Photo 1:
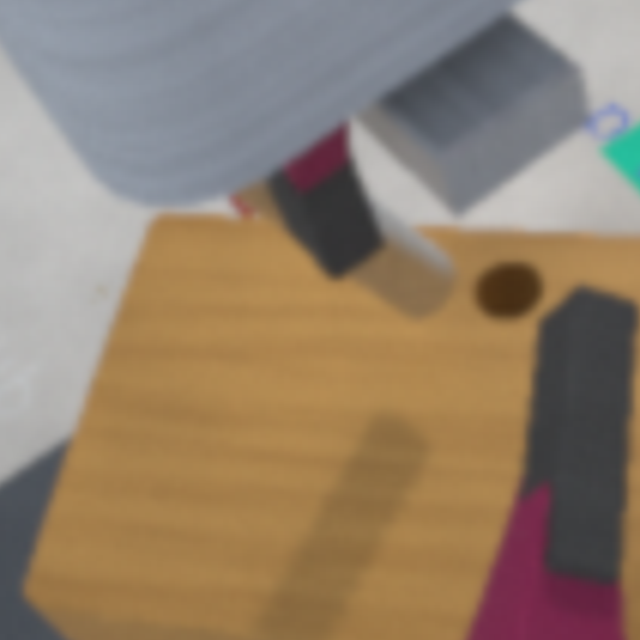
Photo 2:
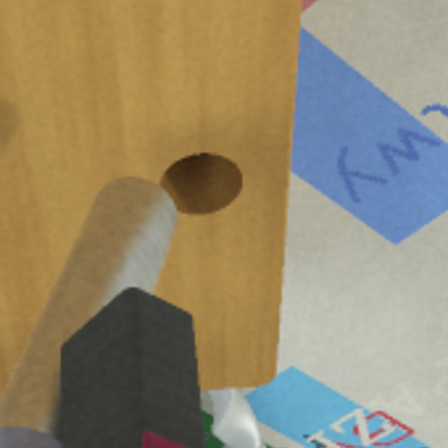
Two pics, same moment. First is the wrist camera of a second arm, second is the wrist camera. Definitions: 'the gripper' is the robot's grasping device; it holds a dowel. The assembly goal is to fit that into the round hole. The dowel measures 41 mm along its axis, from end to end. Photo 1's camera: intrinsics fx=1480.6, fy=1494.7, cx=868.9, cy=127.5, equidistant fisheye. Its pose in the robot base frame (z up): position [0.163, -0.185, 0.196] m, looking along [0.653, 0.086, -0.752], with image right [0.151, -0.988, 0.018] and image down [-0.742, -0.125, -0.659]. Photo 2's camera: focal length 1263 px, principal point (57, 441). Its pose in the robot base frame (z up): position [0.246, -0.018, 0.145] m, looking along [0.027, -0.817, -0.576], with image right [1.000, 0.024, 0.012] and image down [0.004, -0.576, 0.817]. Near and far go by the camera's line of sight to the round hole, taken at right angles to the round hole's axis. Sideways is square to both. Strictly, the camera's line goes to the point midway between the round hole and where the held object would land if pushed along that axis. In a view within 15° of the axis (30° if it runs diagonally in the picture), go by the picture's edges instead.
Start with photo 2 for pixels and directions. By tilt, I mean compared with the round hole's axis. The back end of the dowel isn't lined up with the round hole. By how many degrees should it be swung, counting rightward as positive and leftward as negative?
+14°
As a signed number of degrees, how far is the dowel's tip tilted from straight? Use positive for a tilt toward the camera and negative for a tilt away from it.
-15°
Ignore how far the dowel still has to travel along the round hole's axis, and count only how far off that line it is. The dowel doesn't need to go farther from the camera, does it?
Yes, it does.
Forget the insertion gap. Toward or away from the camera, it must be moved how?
Away from the camera
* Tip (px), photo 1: (422, 283)
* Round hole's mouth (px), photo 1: (508, 290)
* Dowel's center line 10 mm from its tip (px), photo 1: (383, 254)
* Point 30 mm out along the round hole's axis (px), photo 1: (466, 145)
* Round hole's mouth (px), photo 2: (201, 185)
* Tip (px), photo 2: (135, 216)
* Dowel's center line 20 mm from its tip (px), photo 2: (90, 323)
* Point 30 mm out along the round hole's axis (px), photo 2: (223, 385)
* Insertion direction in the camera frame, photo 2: [-0.01, -0.82, 0.58]
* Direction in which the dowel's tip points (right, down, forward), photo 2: [0.26, -0.65, 0.71]
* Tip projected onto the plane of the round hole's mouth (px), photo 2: (130, 140)
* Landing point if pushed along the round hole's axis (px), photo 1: (442, 336)
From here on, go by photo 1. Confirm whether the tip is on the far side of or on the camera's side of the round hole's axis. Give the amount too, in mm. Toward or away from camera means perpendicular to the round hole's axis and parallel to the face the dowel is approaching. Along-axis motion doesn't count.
3.7 mm to the camera's side
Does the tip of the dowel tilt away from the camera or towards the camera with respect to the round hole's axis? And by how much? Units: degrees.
7 degrees away
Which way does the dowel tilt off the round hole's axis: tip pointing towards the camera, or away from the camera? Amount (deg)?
7 degrees away
